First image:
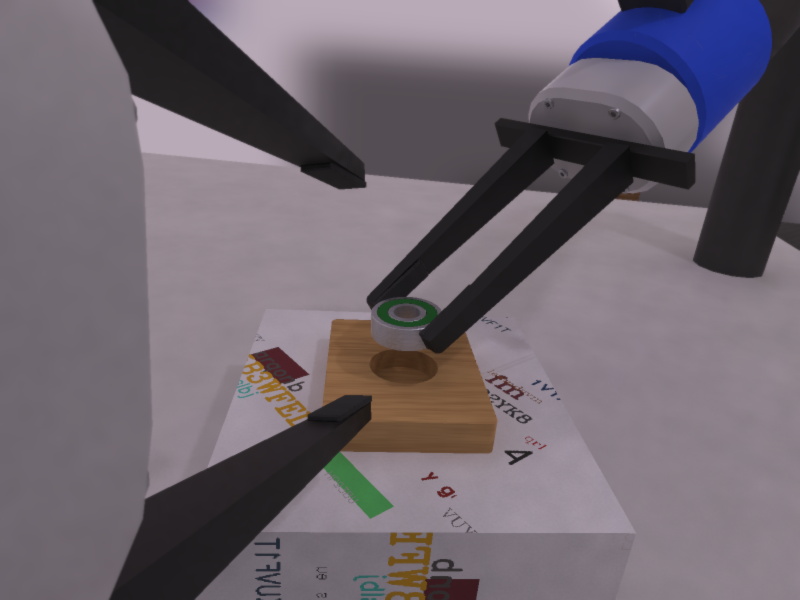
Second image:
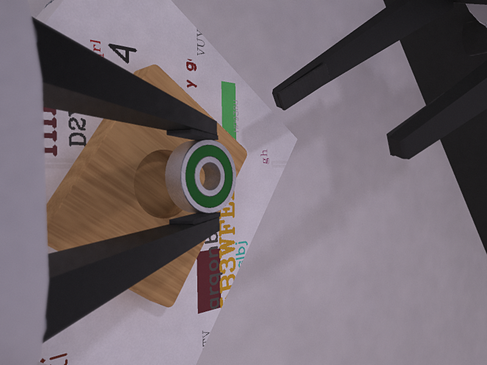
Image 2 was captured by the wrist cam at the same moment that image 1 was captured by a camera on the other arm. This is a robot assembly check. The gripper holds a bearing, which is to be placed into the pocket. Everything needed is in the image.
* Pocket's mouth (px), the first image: x=403, y=365
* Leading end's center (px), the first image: x=406, y=332
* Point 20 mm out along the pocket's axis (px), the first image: x=407, y=323
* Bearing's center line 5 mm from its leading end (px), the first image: x=406, y=321
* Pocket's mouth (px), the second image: x=165, y=184
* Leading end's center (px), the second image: x=194, y=176
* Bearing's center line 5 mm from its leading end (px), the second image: x=202, y=176
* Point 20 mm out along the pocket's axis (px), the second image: x=193, y=184
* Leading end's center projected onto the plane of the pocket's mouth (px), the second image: x=170, y=176
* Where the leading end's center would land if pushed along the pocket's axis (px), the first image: x=403, y=370
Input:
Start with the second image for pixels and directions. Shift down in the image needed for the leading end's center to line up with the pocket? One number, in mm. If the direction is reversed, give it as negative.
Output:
3
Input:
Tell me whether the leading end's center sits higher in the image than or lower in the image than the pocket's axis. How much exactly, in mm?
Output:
Higher, 3 mm
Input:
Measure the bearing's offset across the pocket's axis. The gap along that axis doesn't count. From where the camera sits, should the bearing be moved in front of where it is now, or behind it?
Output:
in front
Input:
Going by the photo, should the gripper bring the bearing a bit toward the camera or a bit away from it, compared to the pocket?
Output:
A bit toward the camera, 2 mm.
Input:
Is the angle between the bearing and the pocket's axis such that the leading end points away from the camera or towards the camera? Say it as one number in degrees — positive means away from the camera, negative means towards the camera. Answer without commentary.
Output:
-3.5
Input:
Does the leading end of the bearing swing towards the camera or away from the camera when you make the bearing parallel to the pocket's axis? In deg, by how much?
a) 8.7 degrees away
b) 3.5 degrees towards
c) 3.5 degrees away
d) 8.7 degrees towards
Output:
c
